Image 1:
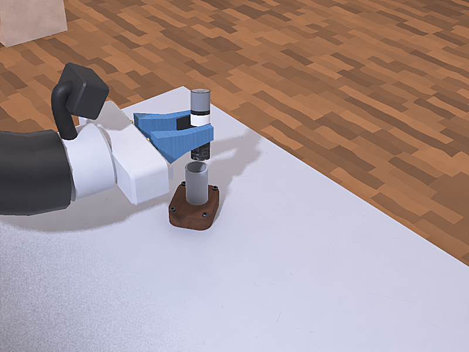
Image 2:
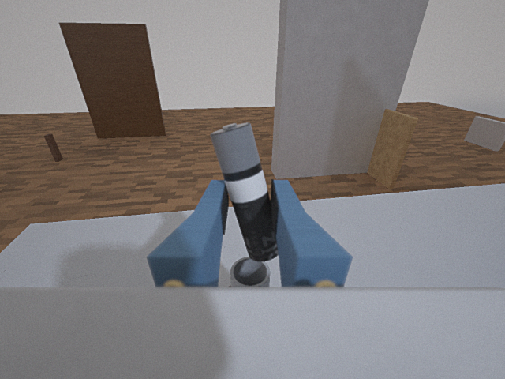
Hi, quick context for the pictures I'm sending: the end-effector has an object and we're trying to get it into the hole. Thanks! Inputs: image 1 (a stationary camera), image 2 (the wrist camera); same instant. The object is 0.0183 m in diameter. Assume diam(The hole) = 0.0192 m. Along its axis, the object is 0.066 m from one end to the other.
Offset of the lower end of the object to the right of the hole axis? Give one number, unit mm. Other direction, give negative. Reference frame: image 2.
8.0
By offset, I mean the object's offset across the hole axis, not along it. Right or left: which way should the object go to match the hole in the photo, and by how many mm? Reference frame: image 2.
Left, 8.0 mm
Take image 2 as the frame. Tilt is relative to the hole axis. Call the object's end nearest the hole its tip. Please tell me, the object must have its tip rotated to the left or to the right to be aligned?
To the left.
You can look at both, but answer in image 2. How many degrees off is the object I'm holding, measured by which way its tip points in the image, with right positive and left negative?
15°
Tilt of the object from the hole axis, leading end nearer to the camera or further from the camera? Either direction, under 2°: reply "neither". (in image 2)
Nearer
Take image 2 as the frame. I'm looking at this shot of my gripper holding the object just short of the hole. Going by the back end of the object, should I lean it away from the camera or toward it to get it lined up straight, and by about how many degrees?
Toward the camera, 9°
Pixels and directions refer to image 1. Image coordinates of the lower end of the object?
[200, 158]
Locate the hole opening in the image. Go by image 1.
[196, 167]
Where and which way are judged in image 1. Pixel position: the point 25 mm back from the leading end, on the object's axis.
[200, 132]
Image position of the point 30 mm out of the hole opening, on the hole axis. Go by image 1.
[196, 141]
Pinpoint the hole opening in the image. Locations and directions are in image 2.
[250, 271]
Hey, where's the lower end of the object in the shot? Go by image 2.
[265, 250]
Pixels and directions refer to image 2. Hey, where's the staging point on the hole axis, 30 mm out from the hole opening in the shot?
[250, 229]
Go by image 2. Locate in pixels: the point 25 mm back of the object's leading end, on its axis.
[253, 209]
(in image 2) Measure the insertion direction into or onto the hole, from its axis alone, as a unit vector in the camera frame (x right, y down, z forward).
[0.00, 0.86, 0.51]
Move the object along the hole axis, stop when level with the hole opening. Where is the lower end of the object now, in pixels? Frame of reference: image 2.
[264, 271]
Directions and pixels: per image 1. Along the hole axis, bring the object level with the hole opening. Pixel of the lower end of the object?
[200, 171]
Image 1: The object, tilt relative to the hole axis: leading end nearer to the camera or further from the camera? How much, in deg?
18° nearer
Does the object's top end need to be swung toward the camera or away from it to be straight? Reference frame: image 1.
The top end needs to be swung toward the camera.
